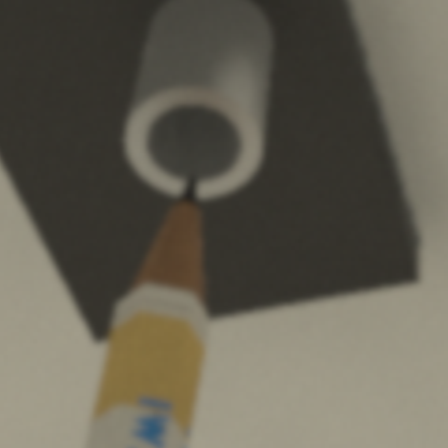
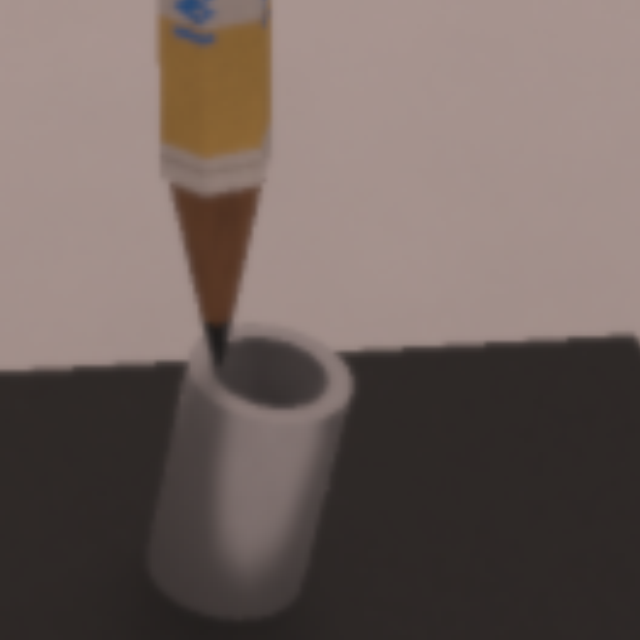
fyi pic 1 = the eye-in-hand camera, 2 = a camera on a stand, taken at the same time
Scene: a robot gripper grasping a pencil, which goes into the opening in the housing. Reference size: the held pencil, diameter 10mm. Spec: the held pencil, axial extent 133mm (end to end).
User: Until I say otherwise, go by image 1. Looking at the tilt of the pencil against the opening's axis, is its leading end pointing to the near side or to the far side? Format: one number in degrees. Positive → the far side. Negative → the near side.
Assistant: -11

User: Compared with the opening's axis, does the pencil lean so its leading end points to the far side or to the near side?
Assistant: near side

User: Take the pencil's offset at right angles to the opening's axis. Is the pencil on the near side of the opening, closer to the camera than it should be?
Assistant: No

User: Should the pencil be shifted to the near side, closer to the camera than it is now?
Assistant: Yes
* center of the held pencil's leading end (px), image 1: (192, 180)
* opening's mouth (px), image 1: (193, 143)
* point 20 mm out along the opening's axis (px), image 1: (175, 256)
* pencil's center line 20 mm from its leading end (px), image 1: (163, 317)
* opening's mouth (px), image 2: (270, 372)
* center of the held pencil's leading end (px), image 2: (217, 362)
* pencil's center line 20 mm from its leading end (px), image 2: (216, 161)
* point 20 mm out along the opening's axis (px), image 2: (314, 183)
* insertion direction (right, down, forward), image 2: [-0.13, 0.68, 0.72]
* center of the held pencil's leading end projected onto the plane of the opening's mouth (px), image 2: (217, 364)
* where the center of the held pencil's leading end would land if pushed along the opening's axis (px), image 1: (192, 178)
